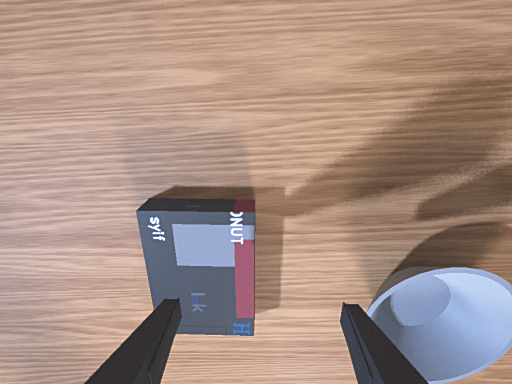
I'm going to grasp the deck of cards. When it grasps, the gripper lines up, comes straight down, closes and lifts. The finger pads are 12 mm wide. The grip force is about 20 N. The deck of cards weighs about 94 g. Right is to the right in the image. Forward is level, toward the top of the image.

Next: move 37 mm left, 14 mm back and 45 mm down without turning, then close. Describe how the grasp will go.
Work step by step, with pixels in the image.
Open fingertips: (147, 269) and (261, 272)
Their height above the table: 11 mm
Way in: clear.
The fingers overlap it by 8 mm from their tips.
Width at the pads: 66 mm
Once gripped, the pads press on it head-on.
Weight: about 94 g
Center of mass: (204, 270), 0 mm horizontally from the middle of where it's gripped
The pads can hold that.
Answer: It's held firmly, and lifts cleanly.

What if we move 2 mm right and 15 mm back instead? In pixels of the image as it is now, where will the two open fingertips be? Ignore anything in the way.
(188, 331) and (341, 336)

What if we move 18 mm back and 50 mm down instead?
(205, 269) and (317, 272)
